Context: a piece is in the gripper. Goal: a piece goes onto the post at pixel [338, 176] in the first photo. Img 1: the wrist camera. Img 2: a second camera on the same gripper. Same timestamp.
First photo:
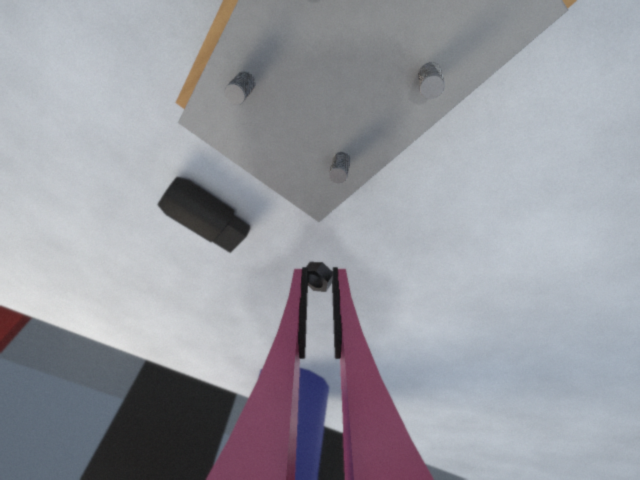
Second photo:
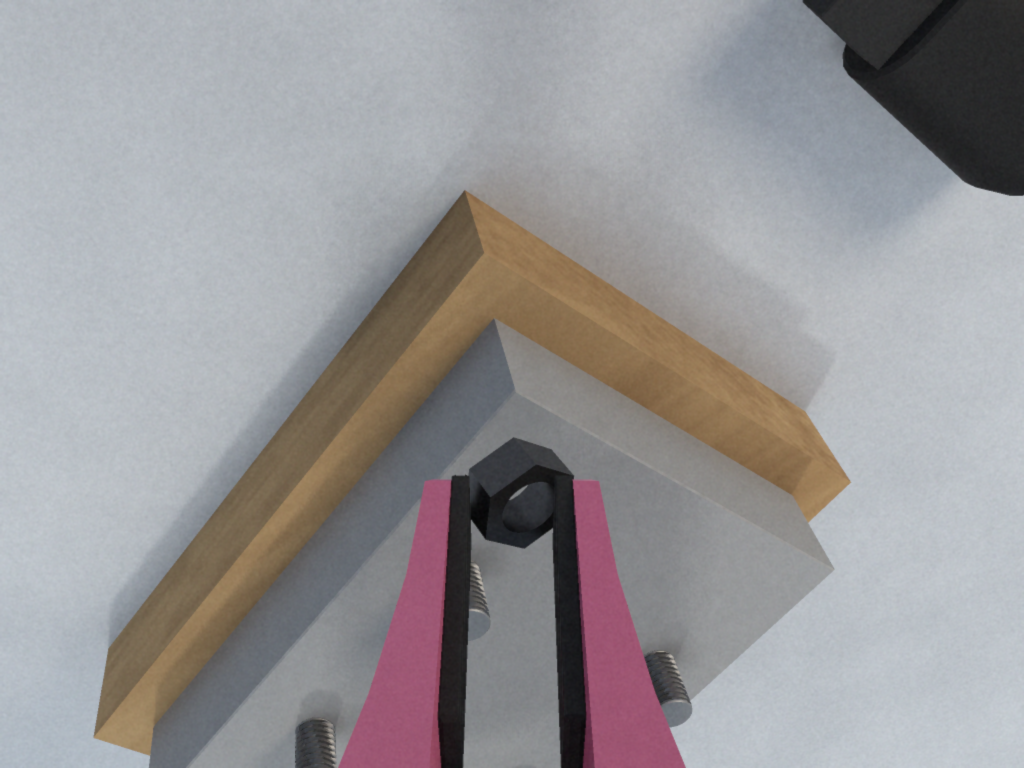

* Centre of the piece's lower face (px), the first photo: (321, 271)
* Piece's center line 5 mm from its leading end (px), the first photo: (314, 281)
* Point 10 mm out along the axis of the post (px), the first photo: (333, 195)
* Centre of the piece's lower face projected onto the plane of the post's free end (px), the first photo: (326, 248)
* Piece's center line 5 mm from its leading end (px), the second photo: (529, 507)
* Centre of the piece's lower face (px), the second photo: (507, 478)
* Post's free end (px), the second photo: (468, 626)
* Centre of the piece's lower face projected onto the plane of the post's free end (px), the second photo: (490, 415)
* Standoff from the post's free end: 11.3 mm
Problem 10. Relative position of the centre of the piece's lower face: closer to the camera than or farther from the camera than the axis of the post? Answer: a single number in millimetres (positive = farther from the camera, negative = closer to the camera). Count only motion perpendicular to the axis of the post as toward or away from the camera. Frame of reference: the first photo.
33.2
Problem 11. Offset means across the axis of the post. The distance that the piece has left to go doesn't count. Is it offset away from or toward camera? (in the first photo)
Away
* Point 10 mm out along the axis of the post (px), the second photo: (479, 686)
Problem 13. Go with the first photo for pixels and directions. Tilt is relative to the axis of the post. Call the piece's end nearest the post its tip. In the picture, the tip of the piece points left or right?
right
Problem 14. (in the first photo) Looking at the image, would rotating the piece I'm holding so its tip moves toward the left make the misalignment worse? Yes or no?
No
